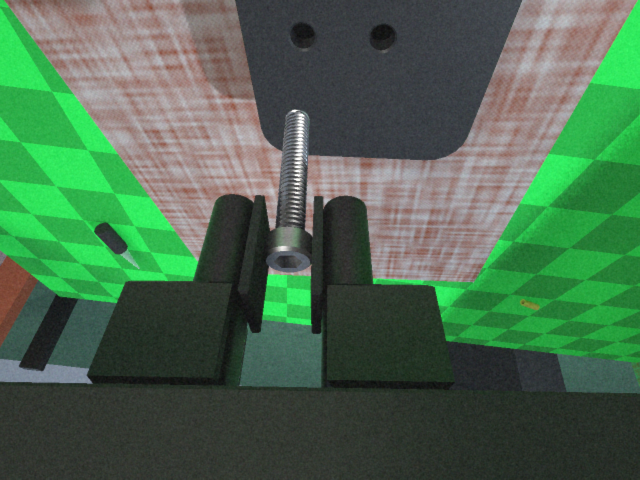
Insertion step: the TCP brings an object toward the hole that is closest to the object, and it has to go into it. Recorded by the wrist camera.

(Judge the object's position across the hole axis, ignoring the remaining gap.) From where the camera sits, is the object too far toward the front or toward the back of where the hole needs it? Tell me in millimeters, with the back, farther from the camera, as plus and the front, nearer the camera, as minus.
+2 mm
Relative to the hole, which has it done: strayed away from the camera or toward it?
away
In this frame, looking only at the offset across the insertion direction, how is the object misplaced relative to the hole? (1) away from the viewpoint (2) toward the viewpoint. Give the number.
1
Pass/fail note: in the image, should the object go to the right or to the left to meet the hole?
To the left
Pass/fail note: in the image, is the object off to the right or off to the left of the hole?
Off to the right
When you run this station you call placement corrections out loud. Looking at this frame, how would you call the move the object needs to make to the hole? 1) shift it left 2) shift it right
1
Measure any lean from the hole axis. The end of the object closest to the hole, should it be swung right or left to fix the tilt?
It should be swung right.
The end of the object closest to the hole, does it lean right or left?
It leans left.
